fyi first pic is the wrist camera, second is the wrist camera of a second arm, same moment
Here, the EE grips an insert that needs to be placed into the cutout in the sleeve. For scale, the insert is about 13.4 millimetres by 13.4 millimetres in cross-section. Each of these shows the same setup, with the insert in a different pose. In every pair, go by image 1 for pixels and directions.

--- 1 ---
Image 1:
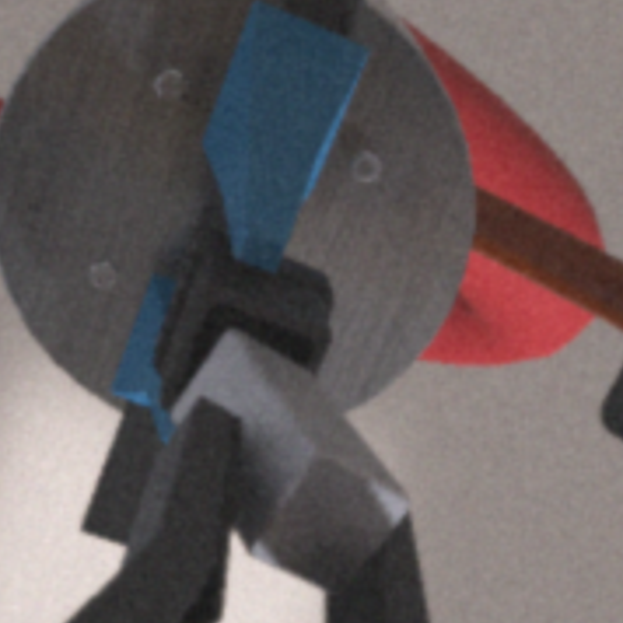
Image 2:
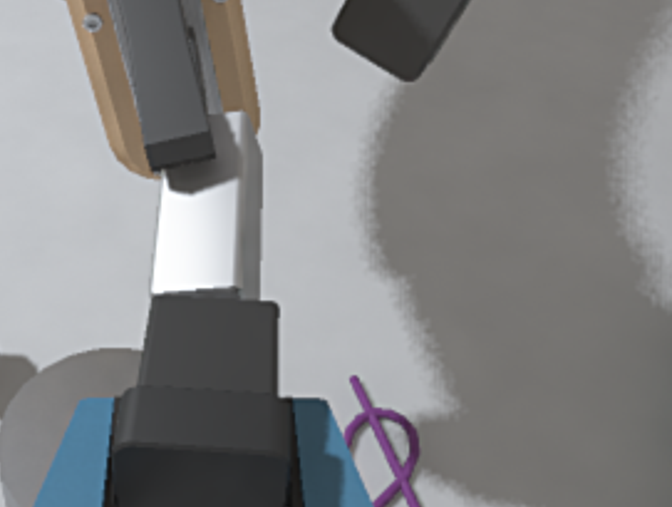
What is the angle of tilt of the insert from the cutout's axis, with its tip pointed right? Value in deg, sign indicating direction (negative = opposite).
-16

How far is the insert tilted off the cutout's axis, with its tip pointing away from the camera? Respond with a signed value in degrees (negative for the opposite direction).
-8

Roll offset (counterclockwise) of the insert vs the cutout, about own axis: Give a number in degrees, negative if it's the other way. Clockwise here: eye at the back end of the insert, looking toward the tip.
-14

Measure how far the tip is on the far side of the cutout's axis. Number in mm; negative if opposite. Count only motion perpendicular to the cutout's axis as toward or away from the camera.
2

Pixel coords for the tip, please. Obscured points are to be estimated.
[241, 395]

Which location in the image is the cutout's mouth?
[245, 370]

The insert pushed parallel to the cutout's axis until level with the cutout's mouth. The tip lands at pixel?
[241, 383]

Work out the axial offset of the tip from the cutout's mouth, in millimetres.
5 mm

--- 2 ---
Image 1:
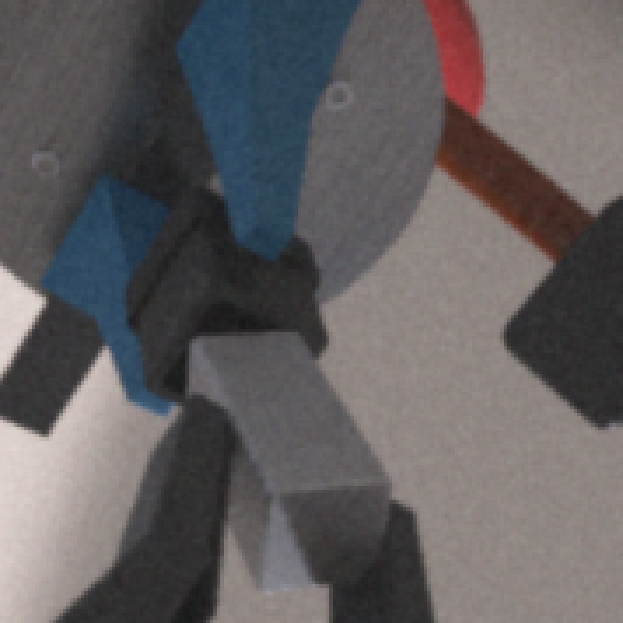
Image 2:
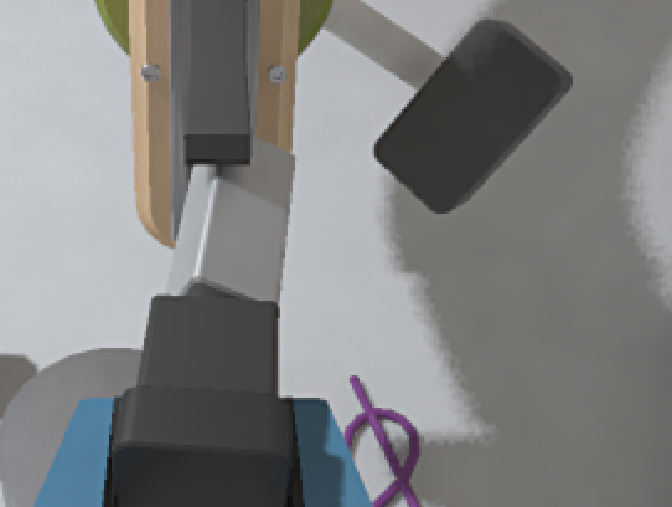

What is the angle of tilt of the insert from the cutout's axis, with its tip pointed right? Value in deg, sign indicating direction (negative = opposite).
-9

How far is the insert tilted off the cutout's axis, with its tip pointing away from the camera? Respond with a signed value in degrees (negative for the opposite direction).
-2

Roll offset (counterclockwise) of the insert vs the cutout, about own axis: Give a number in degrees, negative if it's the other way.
26

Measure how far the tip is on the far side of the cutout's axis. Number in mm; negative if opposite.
0

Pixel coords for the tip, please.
[241, 382]

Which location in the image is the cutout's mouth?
[237, 365]

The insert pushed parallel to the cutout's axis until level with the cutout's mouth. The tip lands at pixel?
[238, 365]

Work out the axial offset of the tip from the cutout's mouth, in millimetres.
4 mm

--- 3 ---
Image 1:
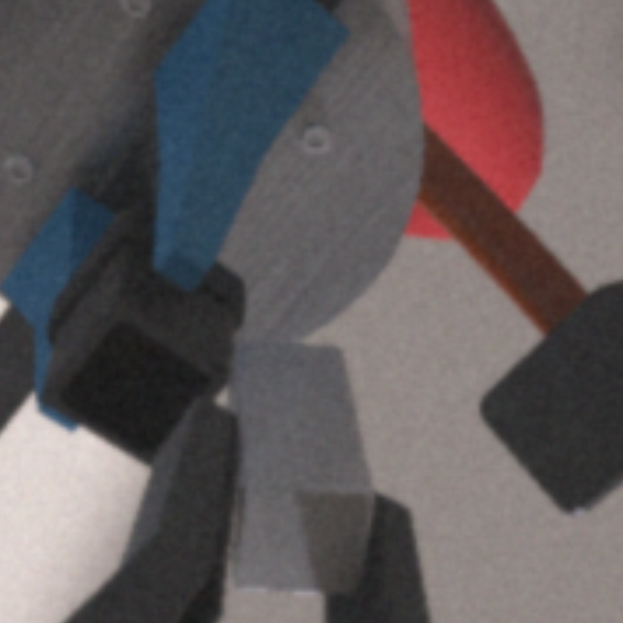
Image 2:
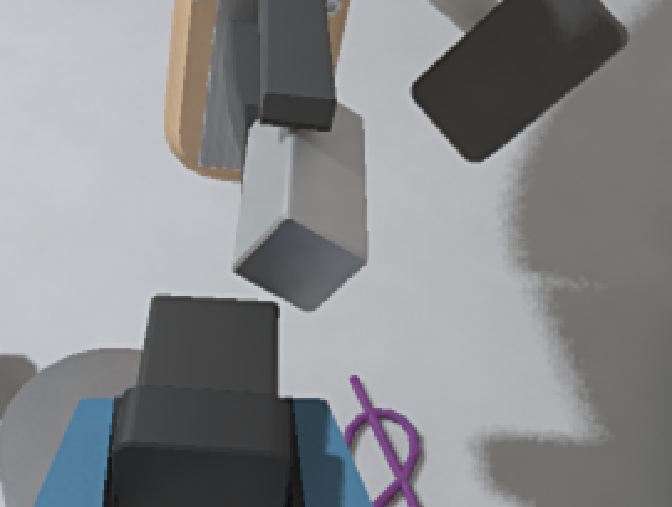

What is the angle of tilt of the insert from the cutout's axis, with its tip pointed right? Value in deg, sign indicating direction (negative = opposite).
-3

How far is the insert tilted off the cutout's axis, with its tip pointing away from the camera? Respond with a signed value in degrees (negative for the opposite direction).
1

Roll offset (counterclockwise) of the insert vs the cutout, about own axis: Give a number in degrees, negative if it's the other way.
32

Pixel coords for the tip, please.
[283, 391]

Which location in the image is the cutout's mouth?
[135, 389]

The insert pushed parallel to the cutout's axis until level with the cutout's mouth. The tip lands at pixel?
[283, 389]

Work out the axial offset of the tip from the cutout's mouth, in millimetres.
1 mm

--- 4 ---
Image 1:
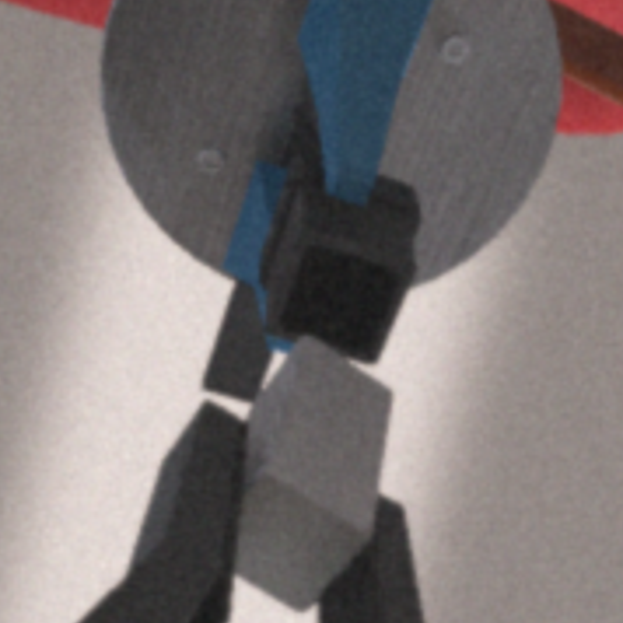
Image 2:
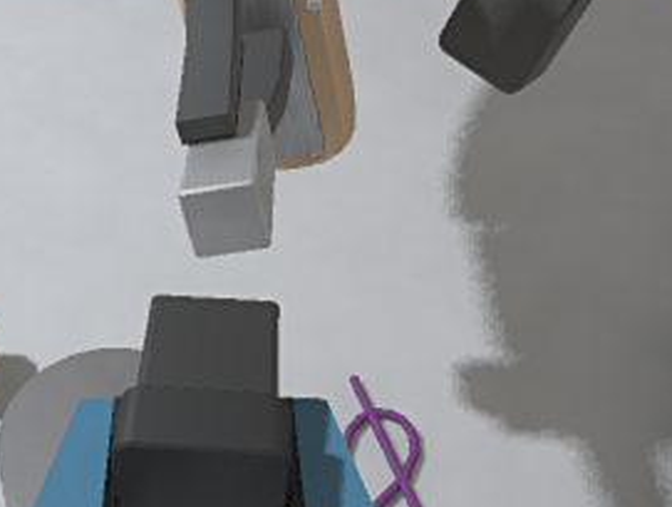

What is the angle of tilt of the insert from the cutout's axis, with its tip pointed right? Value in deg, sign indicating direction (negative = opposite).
7

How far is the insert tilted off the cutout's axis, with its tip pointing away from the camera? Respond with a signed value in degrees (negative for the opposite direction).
3

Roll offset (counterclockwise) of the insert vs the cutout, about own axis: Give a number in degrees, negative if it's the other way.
-14

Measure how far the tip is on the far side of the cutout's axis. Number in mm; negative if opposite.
-1

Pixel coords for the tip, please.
[321, 401]

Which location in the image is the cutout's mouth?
[339, 300]

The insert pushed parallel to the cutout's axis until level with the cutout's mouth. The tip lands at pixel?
[322, 296]

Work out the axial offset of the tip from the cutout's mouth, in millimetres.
28 mm

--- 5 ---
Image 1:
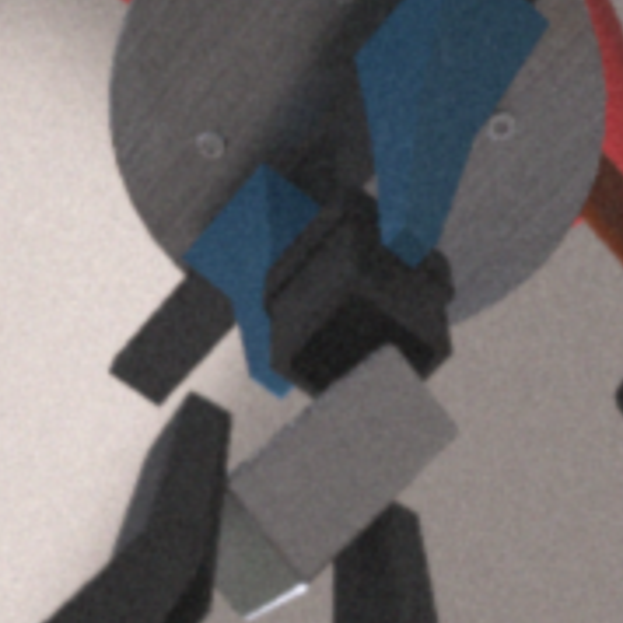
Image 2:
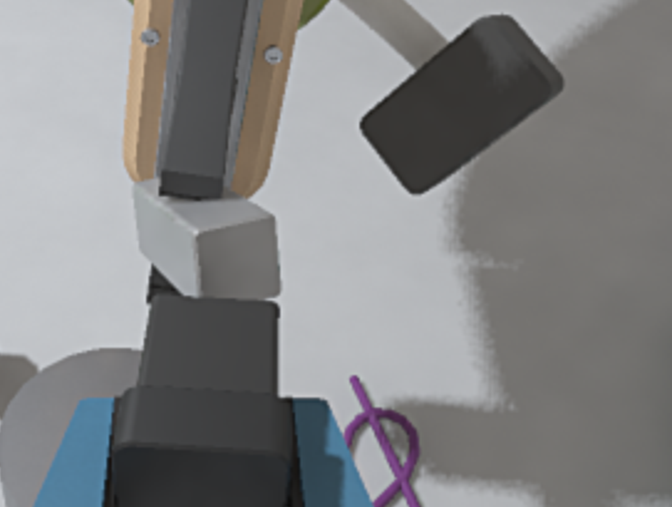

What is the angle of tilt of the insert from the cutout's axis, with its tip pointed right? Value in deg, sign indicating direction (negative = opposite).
35

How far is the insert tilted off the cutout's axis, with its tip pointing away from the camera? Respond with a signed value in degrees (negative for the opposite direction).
-2

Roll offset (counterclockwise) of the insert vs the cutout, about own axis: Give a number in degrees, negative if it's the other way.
-2

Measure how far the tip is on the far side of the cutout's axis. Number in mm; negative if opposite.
0

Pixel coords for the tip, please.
[395, 408]

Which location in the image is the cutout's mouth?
[360, 359]

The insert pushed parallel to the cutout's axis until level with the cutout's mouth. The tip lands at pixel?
[390, 356]

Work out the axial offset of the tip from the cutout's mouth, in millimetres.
13 mm
